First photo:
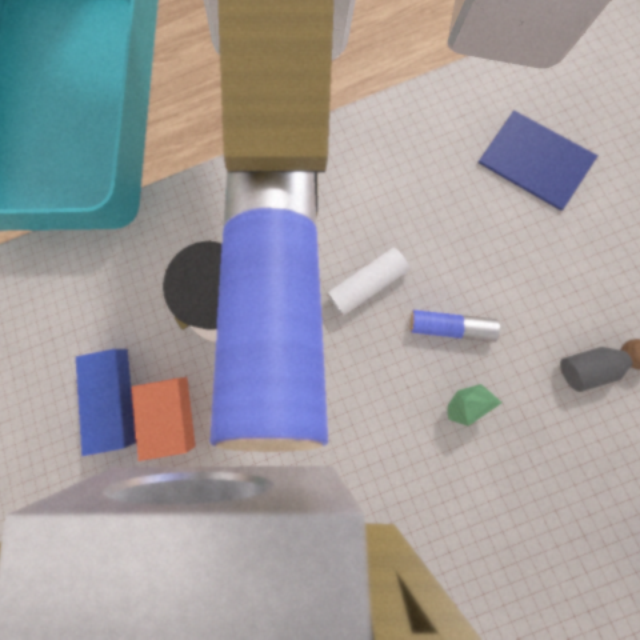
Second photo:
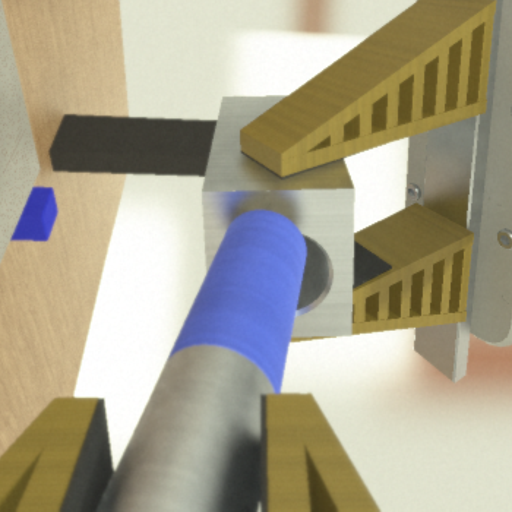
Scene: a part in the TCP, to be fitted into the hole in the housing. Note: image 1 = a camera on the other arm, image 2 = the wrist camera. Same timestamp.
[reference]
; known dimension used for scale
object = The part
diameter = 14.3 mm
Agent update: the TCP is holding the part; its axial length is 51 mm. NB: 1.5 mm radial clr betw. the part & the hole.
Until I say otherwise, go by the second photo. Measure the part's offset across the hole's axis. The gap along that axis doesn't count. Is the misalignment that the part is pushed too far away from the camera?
No
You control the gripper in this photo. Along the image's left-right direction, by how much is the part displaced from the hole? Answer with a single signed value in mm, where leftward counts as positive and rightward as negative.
+3 mm
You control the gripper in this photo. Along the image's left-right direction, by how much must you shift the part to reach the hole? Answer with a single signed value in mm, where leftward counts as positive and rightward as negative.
-3 mm
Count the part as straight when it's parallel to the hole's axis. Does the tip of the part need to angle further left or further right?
Further left
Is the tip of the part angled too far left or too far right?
Too far right
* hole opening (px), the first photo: [190, 485]
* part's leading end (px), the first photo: [269, 446]
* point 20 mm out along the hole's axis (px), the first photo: [198, 308]
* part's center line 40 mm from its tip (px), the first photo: [270, 179]
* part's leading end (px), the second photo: [265, 246]
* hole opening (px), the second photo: [282, 275]
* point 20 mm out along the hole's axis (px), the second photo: [288, 365]
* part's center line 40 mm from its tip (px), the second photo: [188, 484]
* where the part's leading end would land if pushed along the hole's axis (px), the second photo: [265, 233]
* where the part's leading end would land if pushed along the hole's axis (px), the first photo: [269, 480]
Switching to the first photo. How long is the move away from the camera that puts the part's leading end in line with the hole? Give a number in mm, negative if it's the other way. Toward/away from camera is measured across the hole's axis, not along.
-2
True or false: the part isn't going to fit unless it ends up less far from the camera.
True
